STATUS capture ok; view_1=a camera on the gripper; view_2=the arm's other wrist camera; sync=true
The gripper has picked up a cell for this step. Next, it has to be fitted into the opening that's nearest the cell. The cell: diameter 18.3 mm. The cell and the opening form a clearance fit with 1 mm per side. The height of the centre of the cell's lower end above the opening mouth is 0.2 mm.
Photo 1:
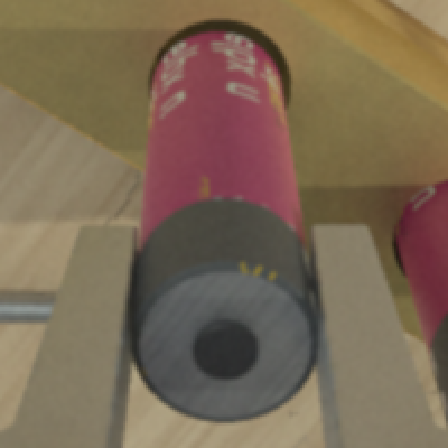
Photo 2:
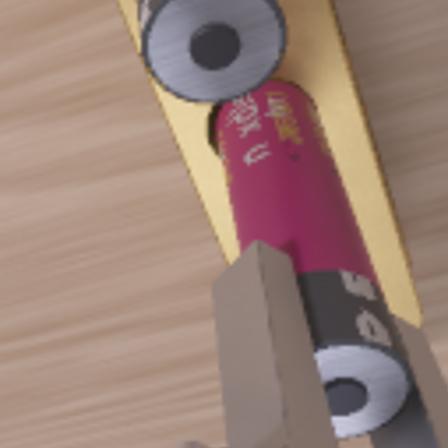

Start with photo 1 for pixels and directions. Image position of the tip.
(216, 92)
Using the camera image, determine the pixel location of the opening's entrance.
(220, 86)
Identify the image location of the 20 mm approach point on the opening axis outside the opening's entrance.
(221, 144)
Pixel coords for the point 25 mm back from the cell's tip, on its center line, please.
(219, 168)
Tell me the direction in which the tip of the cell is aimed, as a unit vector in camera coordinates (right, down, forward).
[-0.02, -0.37, 0.93]
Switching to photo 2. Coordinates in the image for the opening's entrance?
(261, 125)
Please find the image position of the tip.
(266, 124)
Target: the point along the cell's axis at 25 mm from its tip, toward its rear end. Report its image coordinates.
(289, 207)
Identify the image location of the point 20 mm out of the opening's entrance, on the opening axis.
(279, 190)
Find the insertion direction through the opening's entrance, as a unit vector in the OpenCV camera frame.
[0.03, -0.55, 0.83]
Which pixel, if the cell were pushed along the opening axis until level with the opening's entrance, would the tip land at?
(266, 123)
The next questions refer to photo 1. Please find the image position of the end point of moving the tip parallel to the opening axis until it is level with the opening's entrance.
(216, 91)
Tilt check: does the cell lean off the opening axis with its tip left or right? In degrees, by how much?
1° left
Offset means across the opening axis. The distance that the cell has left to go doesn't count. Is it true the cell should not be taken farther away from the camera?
Yes
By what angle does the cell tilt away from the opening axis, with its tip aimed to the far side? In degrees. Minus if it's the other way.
0
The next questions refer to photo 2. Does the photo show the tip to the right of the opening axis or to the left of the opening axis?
right
